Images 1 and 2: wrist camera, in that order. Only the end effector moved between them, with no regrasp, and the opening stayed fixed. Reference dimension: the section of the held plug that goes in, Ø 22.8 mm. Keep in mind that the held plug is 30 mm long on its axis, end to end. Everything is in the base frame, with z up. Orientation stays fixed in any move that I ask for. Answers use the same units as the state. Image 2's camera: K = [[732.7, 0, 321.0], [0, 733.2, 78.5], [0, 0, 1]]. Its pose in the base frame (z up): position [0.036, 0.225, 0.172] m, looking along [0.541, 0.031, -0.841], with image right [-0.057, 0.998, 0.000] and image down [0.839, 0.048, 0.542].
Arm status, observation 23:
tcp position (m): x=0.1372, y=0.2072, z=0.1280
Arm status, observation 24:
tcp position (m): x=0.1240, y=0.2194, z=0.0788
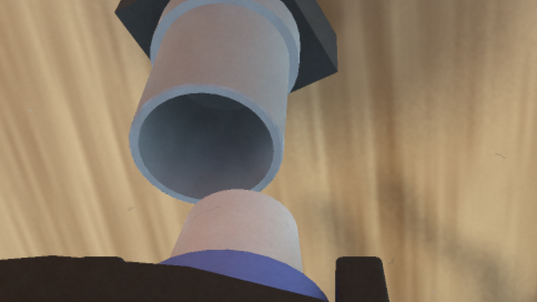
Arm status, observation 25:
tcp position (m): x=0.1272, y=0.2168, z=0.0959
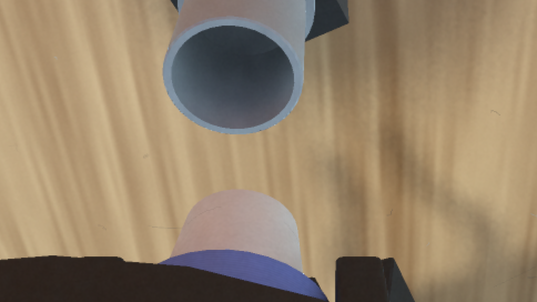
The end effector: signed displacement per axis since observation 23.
x=-0.0100, y=0.0096, z=-0.0321

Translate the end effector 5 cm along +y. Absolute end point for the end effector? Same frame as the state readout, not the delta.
x=0.1272, y=0.2668, z=0.0959
